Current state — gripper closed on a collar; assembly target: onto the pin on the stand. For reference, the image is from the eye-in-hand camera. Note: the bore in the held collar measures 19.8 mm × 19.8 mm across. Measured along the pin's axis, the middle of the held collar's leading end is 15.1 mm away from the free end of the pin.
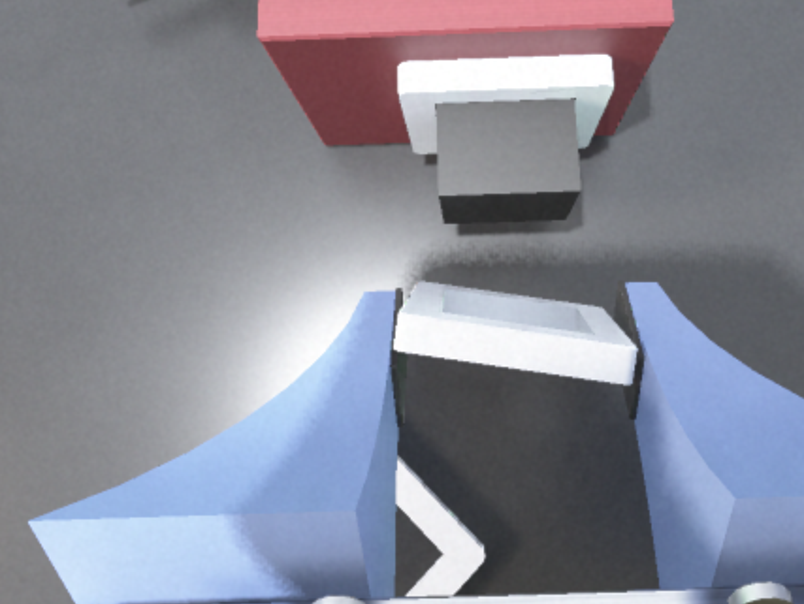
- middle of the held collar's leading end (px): (513, 309)
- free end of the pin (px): (507, 208)
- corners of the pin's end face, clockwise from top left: (438, 195), (581, 190), (565, 220), (444, 224)
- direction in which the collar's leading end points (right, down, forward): [0.14, -0.99, -0.02]
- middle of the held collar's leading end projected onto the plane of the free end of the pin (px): (508, 202)
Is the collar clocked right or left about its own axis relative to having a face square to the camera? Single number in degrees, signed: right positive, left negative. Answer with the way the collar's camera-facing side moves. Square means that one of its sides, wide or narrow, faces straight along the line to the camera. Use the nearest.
3.5
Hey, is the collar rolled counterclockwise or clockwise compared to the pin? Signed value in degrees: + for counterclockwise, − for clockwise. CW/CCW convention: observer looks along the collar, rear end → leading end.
-0.3
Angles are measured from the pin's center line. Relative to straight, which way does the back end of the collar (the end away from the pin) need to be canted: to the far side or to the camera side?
Camera side
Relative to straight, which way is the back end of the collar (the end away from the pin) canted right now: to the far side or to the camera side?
Far side
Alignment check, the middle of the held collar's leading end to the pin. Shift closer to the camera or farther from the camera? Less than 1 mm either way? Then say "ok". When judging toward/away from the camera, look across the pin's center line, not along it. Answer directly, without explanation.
farther
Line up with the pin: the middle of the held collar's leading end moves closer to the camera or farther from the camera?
farther
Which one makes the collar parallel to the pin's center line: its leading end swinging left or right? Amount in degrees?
left, 10.8°
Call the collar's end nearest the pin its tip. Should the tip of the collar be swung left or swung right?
It should be swung left.
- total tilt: 18.4°
